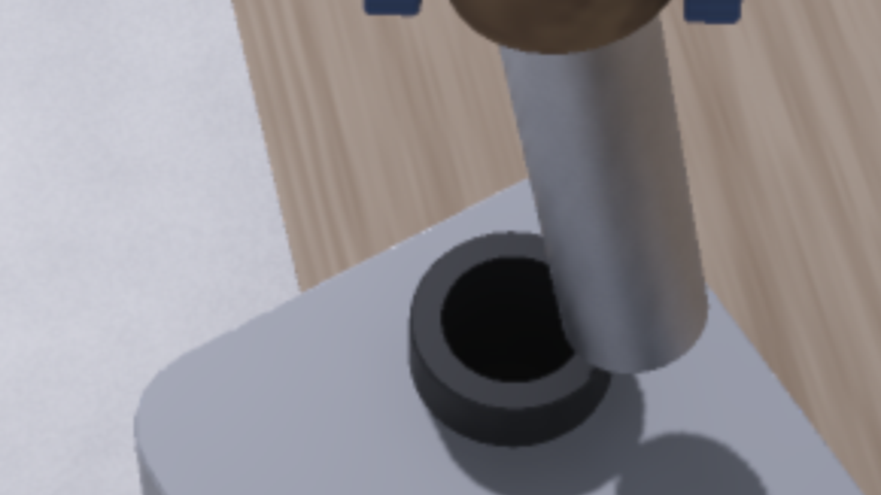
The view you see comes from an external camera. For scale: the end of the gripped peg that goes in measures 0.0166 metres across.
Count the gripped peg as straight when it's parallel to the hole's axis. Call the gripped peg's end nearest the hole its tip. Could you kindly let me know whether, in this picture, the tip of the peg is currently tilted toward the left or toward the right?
The tip is tilted toward the right.

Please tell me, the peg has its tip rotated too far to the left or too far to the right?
Too far to the right.

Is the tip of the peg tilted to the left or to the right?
The tip is tilted to the right.

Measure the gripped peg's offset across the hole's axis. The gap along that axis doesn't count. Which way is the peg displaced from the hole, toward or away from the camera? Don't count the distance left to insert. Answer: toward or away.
toward

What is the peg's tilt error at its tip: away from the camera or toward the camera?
The tip is off by 4° toward the camera.

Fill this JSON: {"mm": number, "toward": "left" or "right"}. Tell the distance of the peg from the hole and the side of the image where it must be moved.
{"mm": 13.8, "toward": "left"}

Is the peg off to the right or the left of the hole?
It's off to the right.

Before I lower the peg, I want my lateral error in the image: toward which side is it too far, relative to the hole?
The right.
